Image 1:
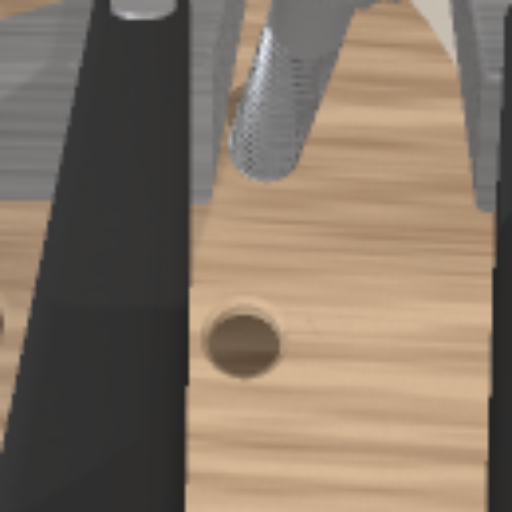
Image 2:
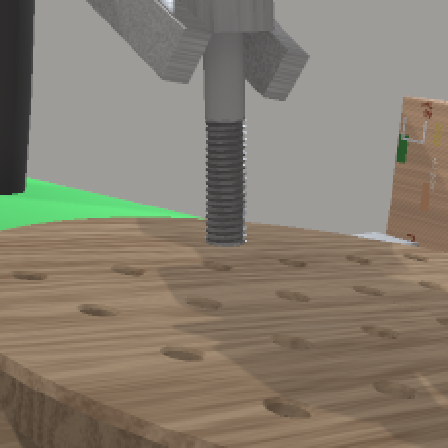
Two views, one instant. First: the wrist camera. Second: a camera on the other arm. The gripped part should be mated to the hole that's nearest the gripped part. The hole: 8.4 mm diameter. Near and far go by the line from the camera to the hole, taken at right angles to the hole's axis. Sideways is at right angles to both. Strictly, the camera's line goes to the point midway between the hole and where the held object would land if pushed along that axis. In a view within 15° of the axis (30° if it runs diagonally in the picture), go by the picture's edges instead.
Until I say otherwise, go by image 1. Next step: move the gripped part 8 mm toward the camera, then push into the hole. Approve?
No. Swing the gripped part's tail end 7.6° left, pivoting on its tip. Then make that move, and slide it straight in.
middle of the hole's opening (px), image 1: [245, 336]
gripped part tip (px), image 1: [263, 150]
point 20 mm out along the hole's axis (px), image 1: [252, 245]
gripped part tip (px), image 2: [225, 242]
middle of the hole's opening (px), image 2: [183, 353]
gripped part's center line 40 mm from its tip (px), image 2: [222, 29]
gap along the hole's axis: 25 mm
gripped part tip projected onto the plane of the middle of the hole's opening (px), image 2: [208, 366]
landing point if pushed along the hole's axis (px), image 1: [253, 269]

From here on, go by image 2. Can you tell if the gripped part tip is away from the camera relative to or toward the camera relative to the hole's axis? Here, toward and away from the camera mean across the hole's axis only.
toward
